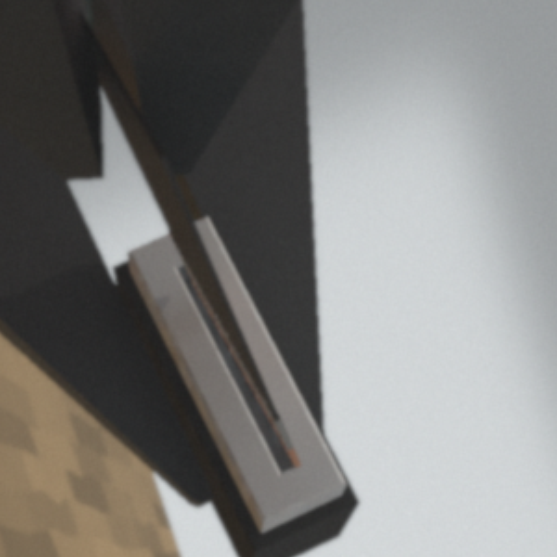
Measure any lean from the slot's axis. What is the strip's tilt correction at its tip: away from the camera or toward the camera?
The tip needs 8° away from the camera.
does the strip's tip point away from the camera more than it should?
no
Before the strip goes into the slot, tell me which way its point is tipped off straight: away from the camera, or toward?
Toward
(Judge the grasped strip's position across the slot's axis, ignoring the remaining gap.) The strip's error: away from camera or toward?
Toward the camera.
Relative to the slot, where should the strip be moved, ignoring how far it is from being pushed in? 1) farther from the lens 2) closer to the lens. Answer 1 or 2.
1
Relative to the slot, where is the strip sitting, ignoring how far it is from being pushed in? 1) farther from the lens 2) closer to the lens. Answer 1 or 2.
2
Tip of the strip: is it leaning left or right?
Right.
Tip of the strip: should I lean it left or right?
Left.
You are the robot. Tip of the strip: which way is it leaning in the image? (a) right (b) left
a
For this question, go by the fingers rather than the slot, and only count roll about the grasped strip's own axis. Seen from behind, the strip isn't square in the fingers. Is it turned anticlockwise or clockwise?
anticlockwise
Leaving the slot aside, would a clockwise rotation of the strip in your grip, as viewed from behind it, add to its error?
No
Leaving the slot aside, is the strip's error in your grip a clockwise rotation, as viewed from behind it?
No
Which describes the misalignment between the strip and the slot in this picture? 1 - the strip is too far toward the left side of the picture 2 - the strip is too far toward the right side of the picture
2
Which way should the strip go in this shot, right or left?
It should go left.
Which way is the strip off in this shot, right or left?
It's off to the right.
